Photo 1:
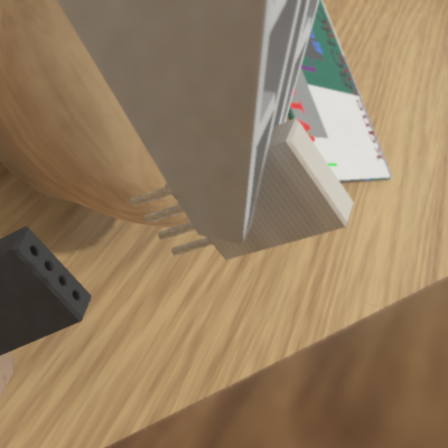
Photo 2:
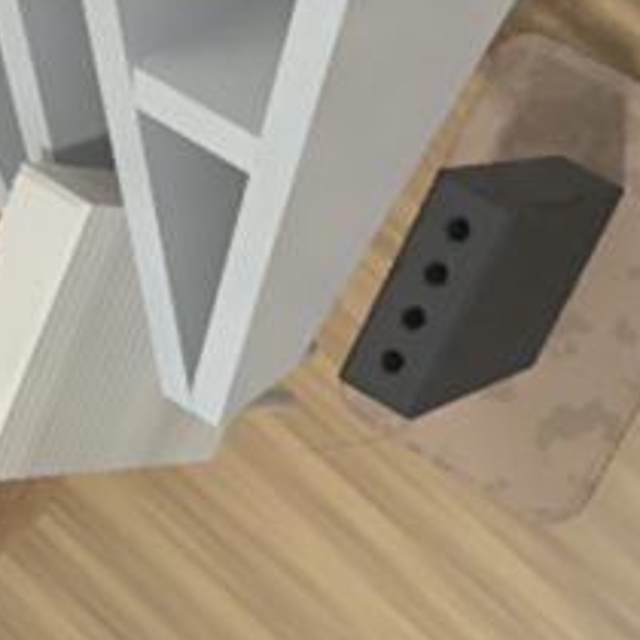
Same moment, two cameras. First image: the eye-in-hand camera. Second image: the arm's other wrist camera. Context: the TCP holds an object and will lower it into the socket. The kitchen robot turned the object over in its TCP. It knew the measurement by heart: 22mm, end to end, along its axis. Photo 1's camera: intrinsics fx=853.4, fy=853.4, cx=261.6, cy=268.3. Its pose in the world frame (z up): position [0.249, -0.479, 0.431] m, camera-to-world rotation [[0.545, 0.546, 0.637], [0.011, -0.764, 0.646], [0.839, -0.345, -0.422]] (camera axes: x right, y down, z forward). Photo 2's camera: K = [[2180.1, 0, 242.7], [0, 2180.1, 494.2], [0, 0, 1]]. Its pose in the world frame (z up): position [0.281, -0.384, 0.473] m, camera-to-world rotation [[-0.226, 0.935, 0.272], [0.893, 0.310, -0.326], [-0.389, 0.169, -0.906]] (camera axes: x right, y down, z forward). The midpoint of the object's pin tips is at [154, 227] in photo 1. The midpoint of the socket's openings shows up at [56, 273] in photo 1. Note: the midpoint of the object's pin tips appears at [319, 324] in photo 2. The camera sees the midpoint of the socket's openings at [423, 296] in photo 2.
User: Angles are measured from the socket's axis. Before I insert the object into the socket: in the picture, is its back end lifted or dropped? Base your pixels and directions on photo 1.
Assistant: Dropped
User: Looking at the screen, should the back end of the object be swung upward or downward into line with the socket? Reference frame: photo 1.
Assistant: upward
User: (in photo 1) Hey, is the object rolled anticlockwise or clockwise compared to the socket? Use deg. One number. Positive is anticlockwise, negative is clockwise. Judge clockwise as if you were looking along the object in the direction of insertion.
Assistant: 2
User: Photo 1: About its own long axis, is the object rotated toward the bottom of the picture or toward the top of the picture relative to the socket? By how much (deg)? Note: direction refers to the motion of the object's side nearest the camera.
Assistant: Down, 2°
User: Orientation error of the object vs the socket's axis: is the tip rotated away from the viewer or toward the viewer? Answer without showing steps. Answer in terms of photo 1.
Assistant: Away
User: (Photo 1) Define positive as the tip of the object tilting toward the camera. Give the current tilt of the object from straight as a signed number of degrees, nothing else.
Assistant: -11
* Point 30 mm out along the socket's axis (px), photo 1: [271, 173]
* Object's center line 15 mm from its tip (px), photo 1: [262, 192]
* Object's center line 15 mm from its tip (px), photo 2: [117, 323]
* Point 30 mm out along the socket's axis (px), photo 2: [177, 364]
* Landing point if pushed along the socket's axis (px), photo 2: [423, 295]
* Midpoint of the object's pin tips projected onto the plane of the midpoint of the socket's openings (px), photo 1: [55, 273]
